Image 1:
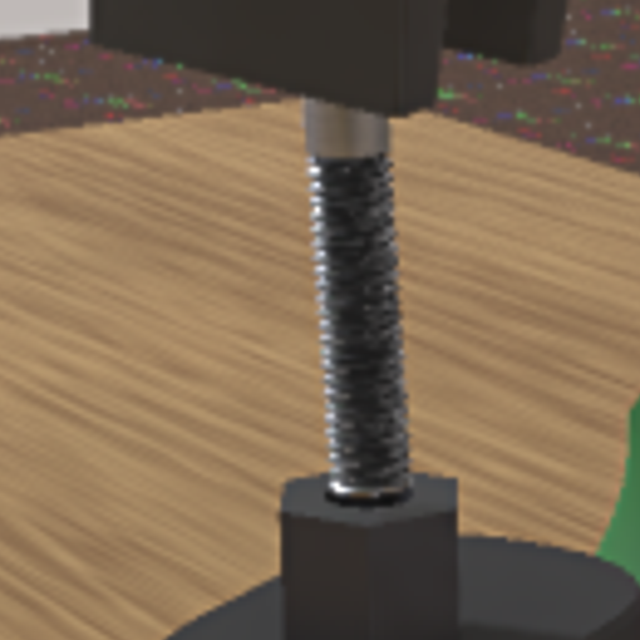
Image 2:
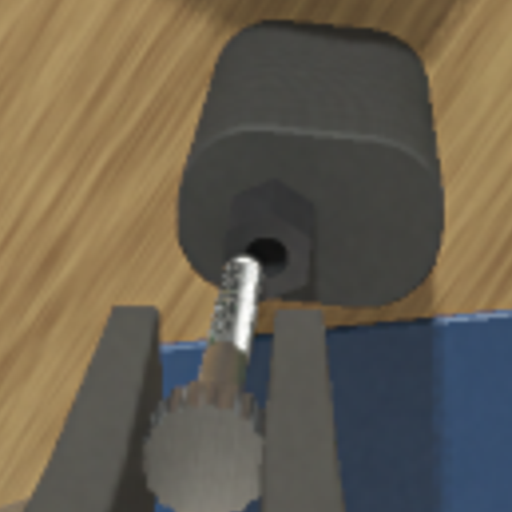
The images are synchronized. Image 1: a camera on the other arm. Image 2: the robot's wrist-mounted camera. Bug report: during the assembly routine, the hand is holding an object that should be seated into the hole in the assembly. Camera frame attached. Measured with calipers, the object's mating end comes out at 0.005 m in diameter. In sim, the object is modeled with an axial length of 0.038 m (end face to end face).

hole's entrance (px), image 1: (369, 494)
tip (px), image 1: (371, 484)
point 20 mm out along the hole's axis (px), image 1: (360, 163)
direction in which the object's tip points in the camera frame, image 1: [0.03, 0.93, 0.36]
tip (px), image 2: (243, 275)
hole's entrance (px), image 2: (266, 257)
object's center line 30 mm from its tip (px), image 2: (214, 415)
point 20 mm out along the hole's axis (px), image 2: (253, 347)
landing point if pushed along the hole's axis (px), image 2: (244, 268)
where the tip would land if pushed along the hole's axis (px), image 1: (372, 510)
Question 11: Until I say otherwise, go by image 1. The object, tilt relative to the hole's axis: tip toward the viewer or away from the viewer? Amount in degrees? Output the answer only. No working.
0°
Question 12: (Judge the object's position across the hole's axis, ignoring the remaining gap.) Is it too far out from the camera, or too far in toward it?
Too far in toward the camera, 3.1 mm.
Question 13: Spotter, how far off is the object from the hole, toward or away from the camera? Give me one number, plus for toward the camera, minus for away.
+3.1 mm
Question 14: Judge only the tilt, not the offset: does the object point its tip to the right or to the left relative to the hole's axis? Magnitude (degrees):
right, 2°
